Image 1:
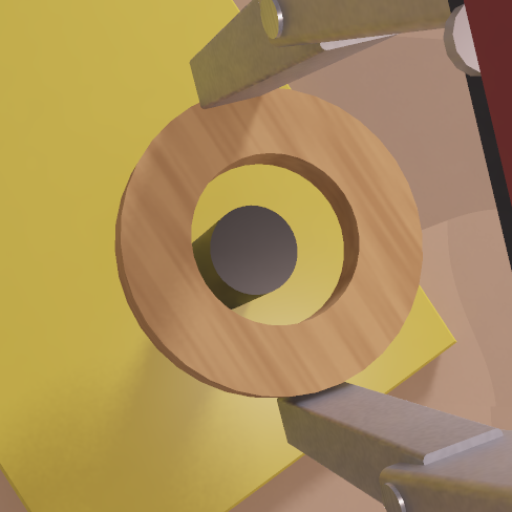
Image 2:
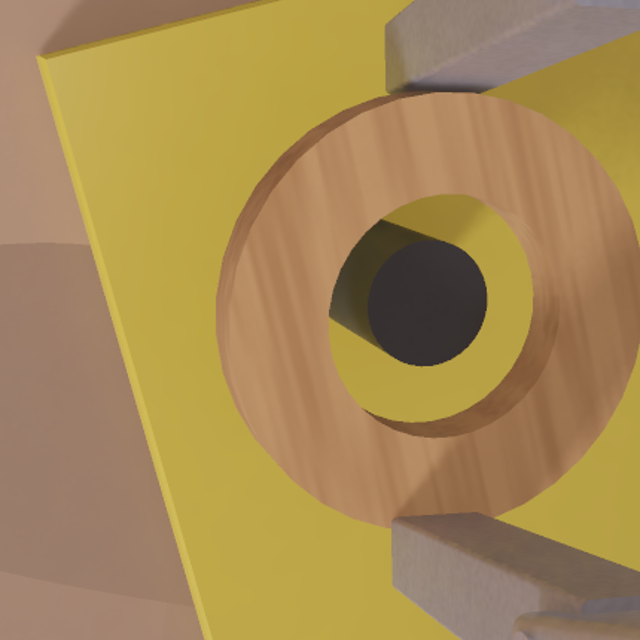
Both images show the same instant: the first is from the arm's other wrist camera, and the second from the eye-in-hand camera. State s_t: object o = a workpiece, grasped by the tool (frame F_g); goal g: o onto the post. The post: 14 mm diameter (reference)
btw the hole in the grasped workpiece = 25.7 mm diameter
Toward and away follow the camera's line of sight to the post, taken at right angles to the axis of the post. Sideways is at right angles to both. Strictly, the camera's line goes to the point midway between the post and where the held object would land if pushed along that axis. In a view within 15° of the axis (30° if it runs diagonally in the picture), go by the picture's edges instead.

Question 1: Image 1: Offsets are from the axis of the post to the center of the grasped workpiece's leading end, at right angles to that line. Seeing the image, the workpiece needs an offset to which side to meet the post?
The left
